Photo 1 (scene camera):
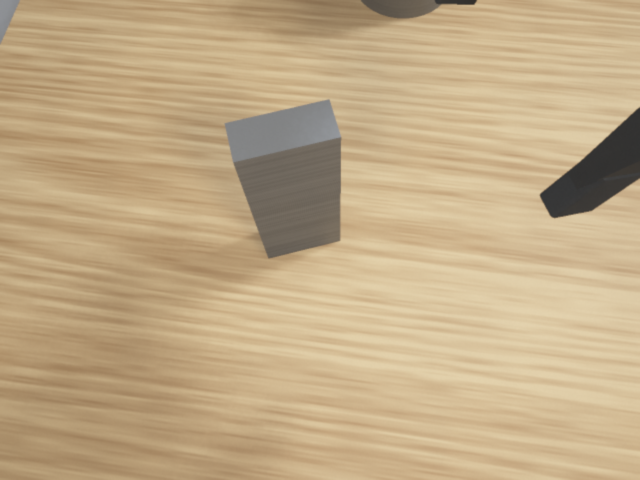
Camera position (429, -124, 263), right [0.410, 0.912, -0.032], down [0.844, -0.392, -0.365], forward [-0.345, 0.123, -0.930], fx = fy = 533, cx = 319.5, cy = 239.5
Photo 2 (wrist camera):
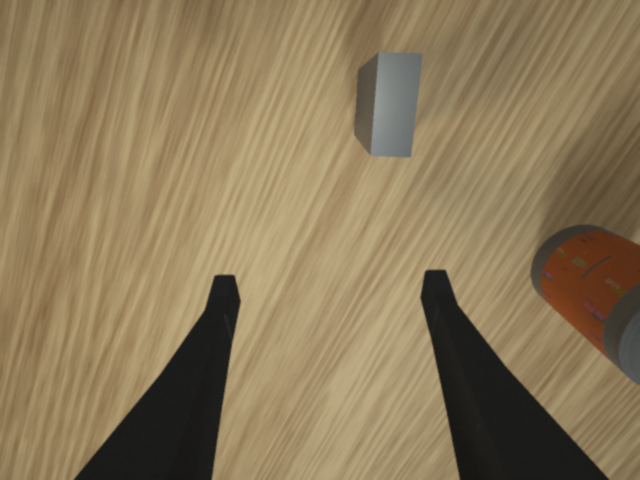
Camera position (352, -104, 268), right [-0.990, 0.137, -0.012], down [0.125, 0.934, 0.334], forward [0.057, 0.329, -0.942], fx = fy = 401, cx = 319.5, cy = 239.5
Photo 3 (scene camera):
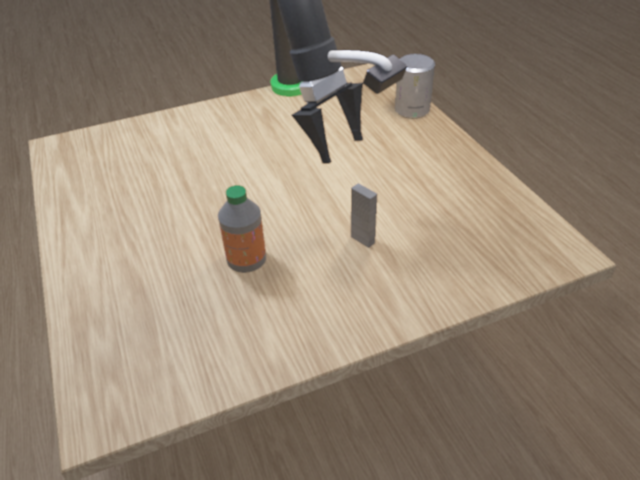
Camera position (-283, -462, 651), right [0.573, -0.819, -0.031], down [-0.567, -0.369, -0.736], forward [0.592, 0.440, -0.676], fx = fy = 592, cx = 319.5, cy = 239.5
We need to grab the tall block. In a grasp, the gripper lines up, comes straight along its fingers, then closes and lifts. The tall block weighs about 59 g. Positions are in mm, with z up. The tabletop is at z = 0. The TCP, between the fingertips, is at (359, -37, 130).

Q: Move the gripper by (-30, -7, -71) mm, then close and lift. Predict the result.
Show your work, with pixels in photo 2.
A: Open fingertips: (316, 212) and (446, 208)
Their height above the table: 59 mm
Way in: clear.
Between the pads: nothing. They close 30 mm to the side of it.
Answer: The fingers miss it, and close on air.
